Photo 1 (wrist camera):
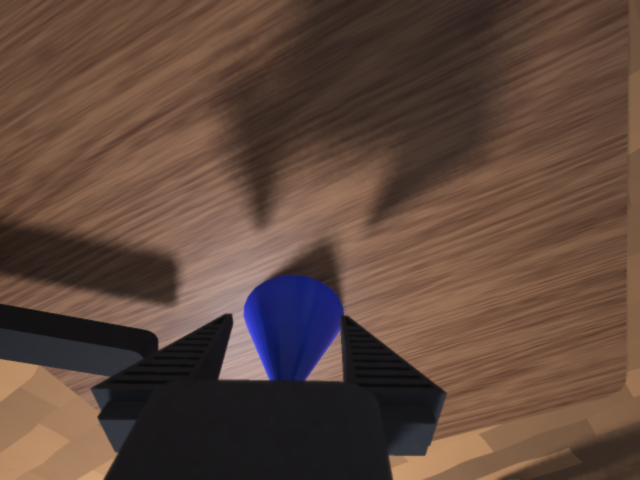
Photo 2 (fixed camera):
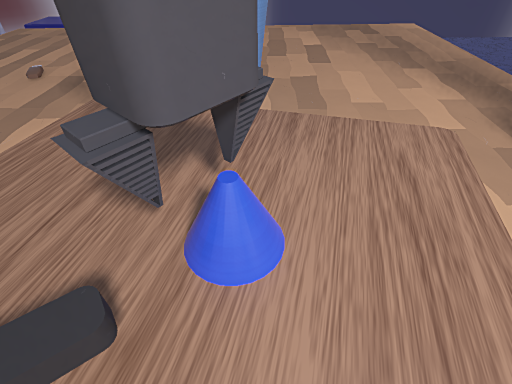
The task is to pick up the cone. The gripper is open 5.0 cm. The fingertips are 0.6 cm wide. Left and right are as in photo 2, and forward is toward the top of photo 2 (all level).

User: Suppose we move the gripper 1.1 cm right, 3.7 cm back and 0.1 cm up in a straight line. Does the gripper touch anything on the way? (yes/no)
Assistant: yes
